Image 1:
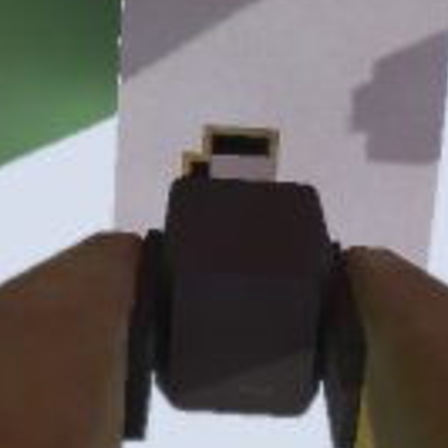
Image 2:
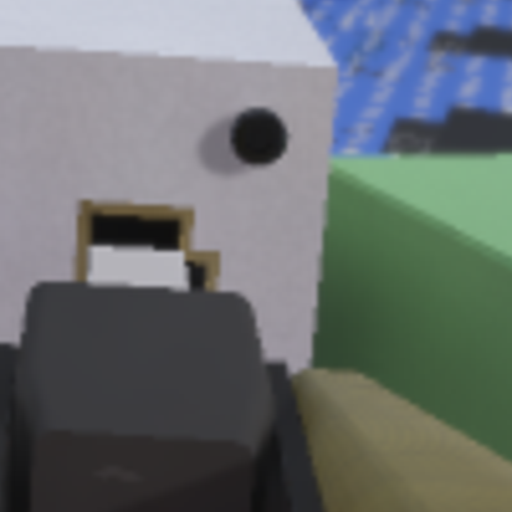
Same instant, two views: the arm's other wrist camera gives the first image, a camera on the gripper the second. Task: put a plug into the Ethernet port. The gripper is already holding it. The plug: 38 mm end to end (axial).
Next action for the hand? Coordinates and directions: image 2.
It's lined up and straight, so slide it straight in.
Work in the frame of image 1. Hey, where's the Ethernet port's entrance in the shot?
[237, 185]
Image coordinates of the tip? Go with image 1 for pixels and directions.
[238, 207]
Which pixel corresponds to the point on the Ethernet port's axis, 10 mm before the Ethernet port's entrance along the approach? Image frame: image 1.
[238, 210]
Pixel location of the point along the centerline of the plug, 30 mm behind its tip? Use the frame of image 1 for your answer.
[241, 308]
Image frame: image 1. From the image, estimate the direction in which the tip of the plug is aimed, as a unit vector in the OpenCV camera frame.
[0.03, -0.31, 0.95]
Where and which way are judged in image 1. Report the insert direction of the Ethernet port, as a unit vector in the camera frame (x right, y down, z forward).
[0.03, -0.31, 0.95]
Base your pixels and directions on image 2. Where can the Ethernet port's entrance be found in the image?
[130, 291]
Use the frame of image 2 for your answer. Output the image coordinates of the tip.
[131, 326]
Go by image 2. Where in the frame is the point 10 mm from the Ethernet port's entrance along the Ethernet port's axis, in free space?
[131, 331]
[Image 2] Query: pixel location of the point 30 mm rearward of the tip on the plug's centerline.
[135, 483]
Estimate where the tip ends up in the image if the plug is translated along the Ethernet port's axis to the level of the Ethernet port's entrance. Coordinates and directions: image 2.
[130, 291]
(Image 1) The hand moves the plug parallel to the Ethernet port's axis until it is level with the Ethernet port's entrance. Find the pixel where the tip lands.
[237, 185]
